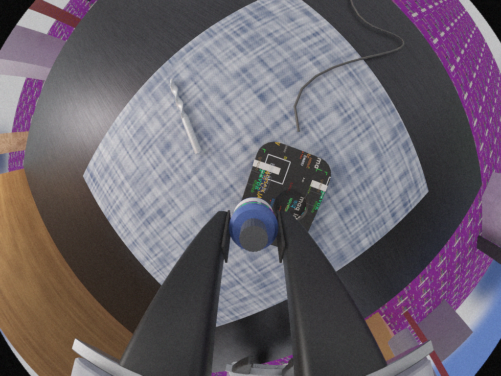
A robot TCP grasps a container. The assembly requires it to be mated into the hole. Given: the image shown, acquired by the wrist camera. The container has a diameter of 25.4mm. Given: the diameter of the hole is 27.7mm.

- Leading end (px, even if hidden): (253, 216)
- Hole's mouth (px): (291, 206)
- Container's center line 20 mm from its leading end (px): (253, 225)
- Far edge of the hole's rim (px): (293, 220)
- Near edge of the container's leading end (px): (250, 200)
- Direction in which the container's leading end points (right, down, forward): [0.00, -0.12, 0.99]
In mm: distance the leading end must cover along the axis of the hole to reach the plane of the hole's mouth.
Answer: Can't tell exactly at this size: about 32 to 50 mm. A closer look would settle it.
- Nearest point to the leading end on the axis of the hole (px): (300, 225)
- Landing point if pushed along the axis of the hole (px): (256, 198)
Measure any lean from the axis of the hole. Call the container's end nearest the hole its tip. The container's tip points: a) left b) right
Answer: a
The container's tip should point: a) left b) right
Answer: b
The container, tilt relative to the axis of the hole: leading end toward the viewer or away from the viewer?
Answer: Away
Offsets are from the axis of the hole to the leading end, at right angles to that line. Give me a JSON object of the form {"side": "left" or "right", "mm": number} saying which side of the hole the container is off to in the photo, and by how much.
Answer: {"side": "left", "mm": 29}
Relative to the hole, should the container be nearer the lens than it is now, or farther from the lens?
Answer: Farther
